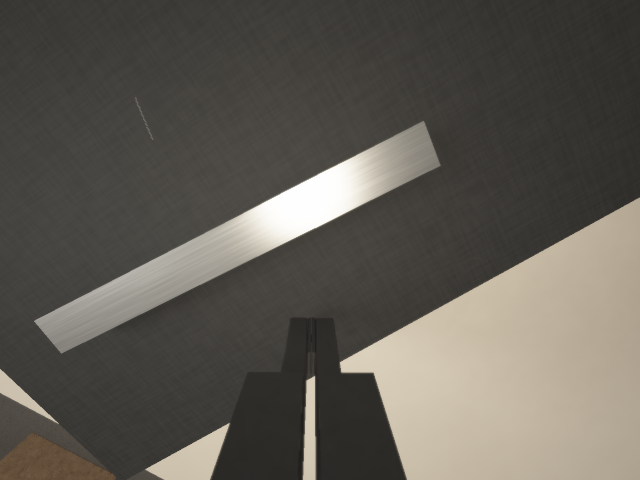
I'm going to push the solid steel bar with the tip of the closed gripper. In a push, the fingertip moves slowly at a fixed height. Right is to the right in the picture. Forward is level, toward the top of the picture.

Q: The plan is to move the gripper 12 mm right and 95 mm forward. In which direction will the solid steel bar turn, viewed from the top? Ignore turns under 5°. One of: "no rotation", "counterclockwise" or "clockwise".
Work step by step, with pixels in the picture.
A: The push goes from [311, 326] to [335, 141].
In the picture, it goes mostly up.
The center of mass is at [234, 241].
The push's line passes right of the center of mass.
Pushing up, right of the center of mass, turns it counterclockwise.
Answer: counterclockwise

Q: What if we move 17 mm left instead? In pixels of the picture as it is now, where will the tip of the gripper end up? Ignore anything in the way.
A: [280, 326]

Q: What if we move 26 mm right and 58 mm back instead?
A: [355, 413]
